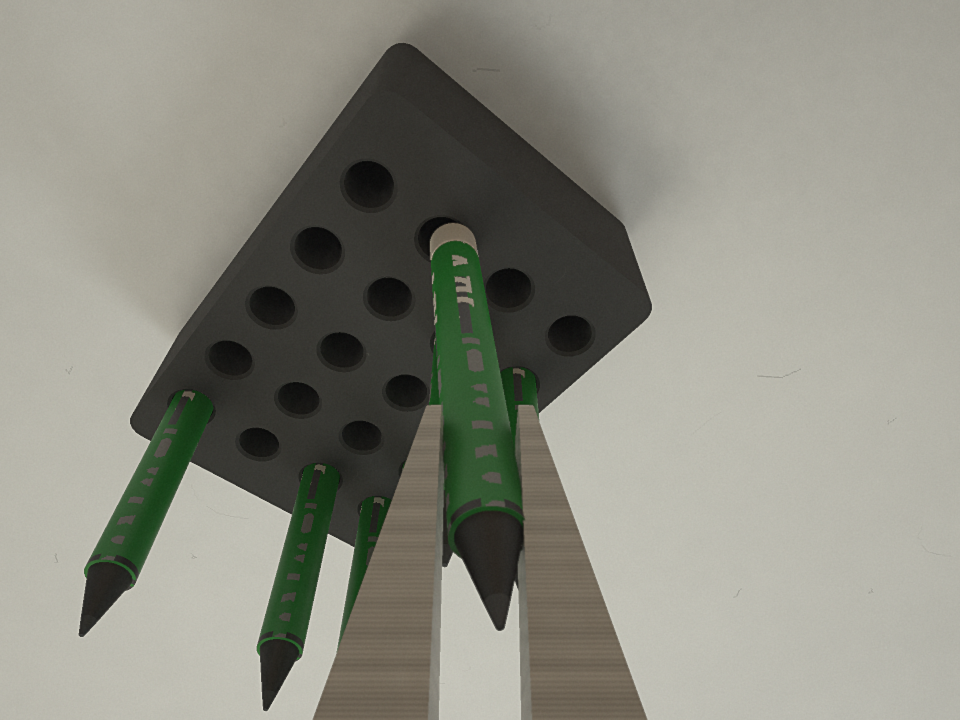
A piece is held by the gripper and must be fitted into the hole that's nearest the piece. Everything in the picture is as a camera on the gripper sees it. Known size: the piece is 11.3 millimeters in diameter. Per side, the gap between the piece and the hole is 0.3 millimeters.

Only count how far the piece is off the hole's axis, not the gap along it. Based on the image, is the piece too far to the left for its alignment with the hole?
No
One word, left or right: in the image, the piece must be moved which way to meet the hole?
left
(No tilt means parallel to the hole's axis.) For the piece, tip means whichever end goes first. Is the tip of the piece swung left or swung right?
It's swung left.
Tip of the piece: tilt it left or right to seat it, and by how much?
Right by 4°
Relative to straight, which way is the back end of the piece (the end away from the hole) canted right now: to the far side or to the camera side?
Camera side
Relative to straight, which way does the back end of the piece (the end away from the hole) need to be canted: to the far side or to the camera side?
Far side
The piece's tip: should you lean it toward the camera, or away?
toward
